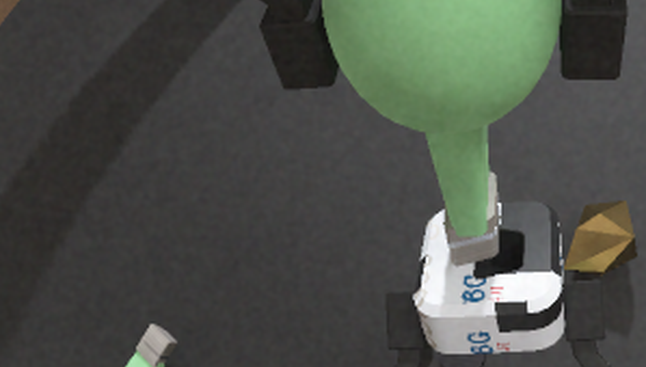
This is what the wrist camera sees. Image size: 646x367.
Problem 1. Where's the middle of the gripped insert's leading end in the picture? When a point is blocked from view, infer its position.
(476, 235)
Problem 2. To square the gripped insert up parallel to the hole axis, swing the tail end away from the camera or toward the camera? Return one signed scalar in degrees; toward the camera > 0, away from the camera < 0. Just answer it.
-17
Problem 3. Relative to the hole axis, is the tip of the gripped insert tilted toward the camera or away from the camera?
Away
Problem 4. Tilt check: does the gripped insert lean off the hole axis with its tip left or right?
Left
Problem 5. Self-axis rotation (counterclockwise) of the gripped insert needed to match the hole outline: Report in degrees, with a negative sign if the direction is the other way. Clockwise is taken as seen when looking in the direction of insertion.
0
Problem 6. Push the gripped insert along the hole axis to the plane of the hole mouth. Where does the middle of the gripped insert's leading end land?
(478, 242)
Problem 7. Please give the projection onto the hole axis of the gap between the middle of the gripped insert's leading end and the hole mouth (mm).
2.3 mm
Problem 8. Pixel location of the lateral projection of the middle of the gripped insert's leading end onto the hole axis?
(498, 244)
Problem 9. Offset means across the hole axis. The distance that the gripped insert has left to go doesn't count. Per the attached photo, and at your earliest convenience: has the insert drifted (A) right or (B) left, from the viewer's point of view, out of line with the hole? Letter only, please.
B
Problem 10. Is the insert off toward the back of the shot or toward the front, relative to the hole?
Toward the back
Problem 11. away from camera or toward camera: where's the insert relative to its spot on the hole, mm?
away from camera, 4.7 mm
